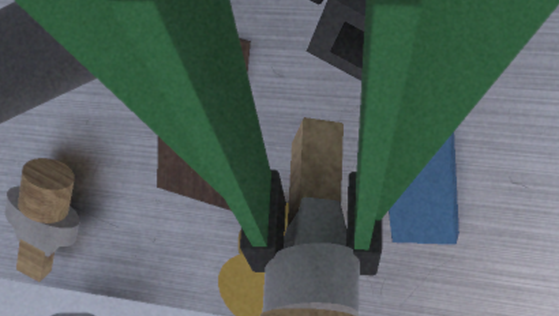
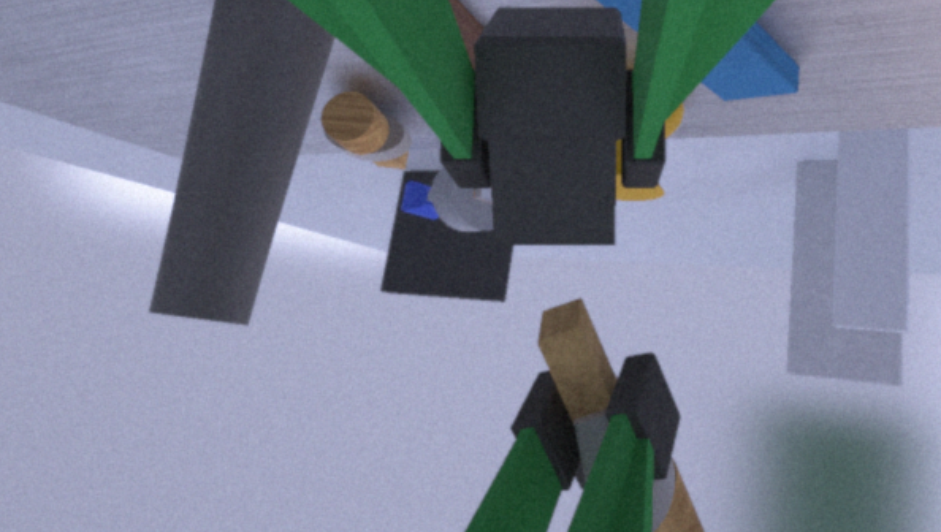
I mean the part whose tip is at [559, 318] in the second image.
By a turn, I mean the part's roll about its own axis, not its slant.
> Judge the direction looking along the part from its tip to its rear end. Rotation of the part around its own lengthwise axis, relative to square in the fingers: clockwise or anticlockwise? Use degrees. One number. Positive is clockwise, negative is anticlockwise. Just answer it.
-15

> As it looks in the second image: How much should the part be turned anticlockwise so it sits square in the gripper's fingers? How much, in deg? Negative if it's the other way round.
-15

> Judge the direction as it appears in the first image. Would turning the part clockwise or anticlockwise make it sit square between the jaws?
Anticlockwise

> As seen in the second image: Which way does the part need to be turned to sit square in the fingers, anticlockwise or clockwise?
Clockwise

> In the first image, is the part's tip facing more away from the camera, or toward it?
Away
